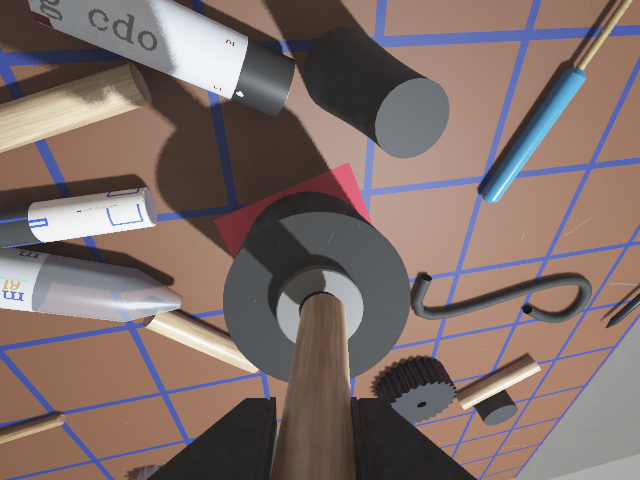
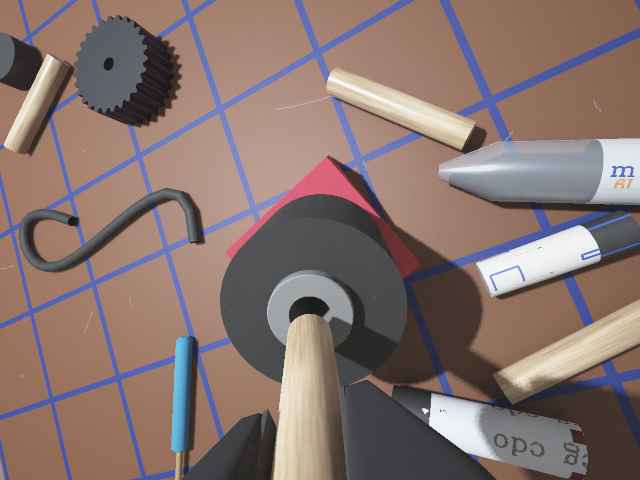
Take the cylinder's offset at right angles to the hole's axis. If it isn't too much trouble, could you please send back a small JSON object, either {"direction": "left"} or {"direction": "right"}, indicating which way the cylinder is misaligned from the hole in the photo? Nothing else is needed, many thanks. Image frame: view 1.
{"direction": "right"}
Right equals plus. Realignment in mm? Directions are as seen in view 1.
-0.8 mm
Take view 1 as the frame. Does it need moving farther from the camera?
Yes.
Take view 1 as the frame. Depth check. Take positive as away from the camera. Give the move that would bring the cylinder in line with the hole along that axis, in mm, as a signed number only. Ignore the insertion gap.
+2.2
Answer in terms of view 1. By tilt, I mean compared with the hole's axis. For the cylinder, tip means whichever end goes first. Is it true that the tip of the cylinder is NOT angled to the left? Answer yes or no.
yes
